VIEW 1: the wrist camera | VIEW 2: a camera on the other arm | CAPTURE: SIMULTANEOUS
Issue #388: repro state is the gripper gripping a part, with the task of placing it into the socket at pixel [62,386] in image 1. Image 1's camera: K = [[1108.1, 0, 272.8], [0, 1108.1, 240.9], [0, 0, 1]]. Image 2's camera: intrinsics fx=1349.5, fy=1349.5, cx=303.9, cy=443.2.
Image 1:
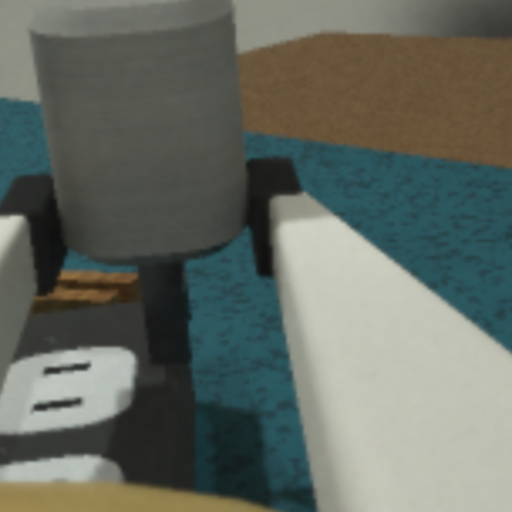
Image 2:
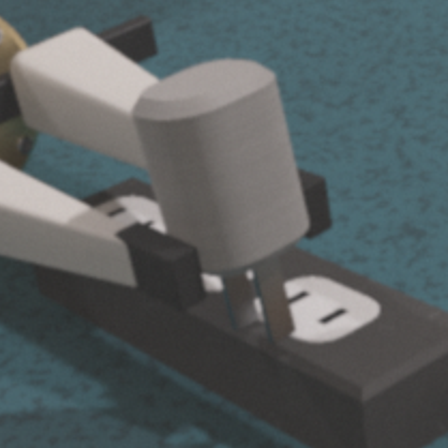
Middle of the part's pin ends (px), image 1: x=172, y=341
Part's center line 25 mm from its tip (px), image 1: x=154, y=196
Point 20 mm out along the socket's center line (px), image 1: x=39, y=265
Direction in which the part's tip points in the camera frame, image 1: [0.06, 0.89, 0.44]
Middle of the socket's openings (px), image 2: x=313, y=307
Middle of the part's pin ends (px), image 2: x=264, y=331
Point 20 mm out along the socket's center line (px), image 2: x=304, y=226
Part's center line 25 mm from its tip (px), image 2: x=236, y=224
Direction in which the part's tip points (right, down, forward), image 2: [0.22, 0.84, 0.50]
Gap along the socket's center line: 0.0033 m
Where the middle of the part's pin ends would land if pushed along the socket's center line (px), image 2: x=266, y=344
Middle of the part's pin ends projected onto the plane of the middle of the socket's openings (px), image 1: x=174, y=360

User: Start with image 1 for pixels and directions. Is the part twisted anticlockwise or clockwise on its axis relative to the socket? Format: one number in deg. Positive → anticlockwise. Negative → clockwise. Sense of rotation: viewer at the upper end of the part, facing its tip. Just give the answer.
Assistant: 0

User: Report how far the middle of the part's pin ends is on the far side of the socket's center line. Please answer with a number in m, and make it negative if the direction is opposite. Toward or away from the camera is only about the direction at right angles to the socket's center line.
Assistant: 0.0017

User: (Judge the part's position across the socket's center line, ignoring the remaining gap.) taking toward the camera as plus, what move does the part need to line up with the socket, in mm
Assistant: +1.7 mm

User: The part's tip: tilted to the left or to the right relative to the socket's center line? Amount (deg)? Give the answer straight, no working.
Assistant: 1° left

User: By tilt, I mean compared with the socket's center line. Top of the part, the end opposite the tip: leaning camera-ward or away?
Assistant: Camera-ward

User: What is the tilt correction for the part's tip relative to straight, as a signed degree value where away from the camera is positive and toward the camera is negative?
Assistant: -8°

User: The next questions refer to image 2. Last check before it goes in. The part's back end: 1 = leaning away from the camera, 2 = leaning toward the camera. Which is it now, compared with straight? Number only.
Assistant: 1

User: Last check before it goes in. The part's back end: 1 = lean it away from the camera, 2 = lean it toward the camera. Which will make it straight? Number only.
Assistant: 2
